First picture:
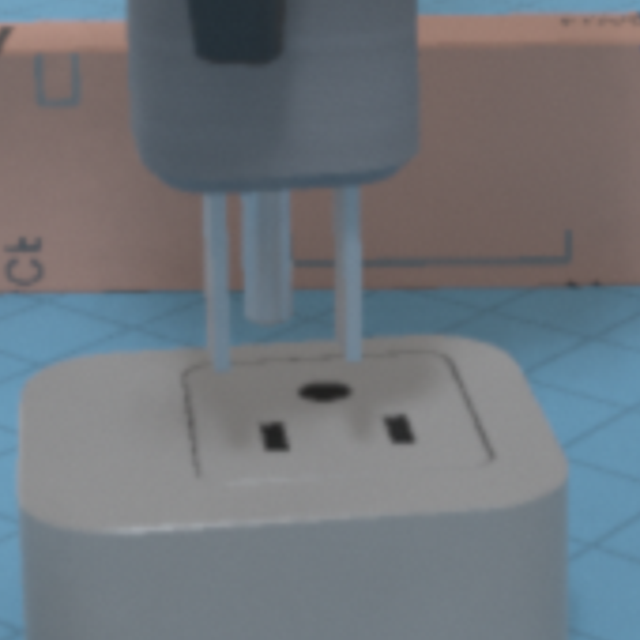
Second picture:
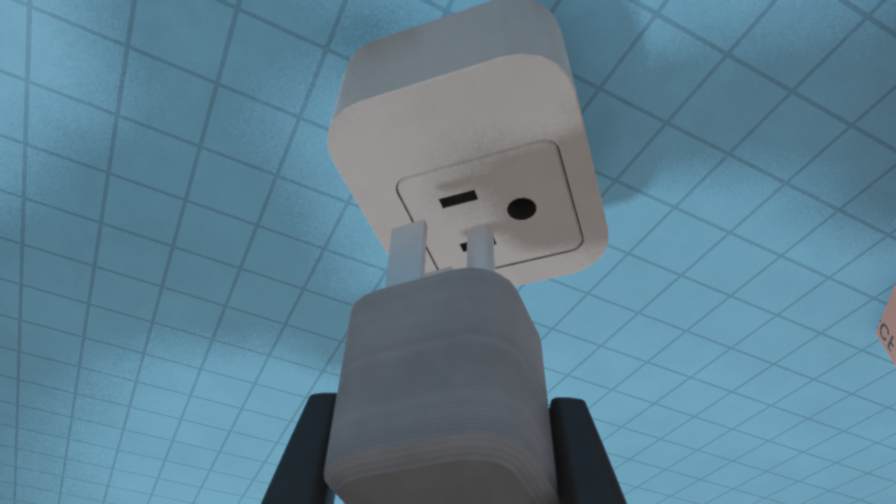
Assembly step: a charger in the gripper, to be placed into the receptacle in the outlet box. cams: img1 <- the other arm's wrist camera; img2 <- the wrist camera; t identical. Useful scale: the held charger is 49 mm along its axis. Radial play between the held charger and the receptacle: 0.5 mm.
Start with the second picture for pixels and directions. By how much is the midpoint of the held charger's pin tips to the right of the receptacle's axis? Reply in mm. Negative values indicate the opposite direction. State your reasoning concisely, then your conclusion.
Tip at (449, 241), receptacle at (493, 216)
Gap along the axis ≈ 11.1 mm
Pushed straight in, it lands at (450, 202)
Its miss has a component of 42.2 px to the left
Scale that way ≈ 5.08 px/mm
Offset = 42.2 / 5.08 = 8.3 mm
Answer: -8.3
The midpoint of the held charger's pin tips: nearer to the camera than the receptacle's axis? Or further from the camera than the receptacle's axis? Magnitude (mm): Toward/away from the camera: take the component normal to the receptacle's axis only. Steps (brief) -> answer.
The second picture: tip at (449, 241), receptacle at (493, 216)
The first picture: tip at (276, 339), receptacle at (331, 413)
Let g be the gap along the axis, d the offset away from the second picture's camera, and s the offset to the right in the second picture
s ≈ -8.3 mm
In the second picture it looks 4.2 mm out along the axis: 0.66 g + 0.75 d + 0.04 s = 4.2
In the first picture it looks 7.3 mm out along the axis: 0.92 g - 0.07 d + 0.38 s = 7.3
Solving: g = 11.1 mm, d = -3.7 mm
Answer: Nearer, 3.7 mm
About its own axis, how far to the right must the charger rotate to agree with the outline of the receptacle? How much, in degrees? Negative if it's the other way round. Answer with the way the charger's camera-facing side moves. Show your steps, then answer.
Across its tip, its midline runs from (409, 253) to (492, 229)
Matched to the receptacle, that would run from (408, 252) to (492, 231)
So it's rolled about 3° to the left
Answer: 3
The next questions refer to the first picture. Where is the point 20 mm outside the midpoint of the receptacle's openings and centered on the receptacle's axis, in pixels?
(327, 228)
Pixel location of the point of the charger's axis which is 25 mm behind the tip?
(271, 95)
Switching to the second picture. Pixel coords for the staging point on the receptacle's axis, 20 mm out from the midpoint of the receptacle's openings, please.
(497, 291)
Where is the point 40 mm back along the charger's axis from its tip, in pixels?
(445, 444)
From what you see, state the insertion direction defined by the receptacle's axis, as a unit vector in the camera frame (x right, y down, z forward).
[0.02, -0.70, 0.71]
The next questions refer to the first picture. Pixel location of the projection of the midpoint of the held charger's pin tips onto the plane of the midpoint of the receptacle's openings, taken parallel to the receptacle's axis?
(279, 443)
